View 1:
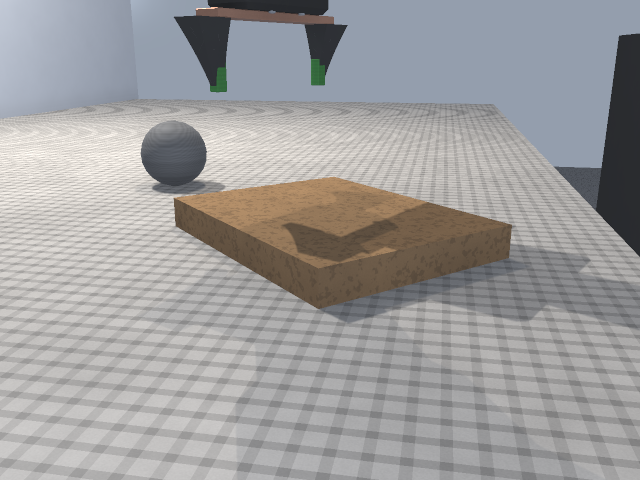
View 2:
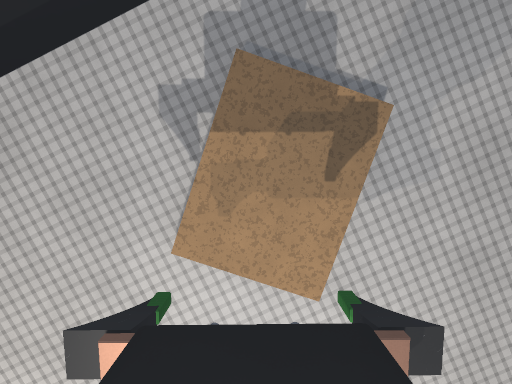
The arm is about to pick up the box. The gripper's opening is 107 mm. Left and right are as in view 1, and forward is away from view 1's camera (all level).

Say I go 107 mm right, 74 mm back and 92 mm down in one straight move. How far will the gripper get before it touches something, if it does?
About 143 mm
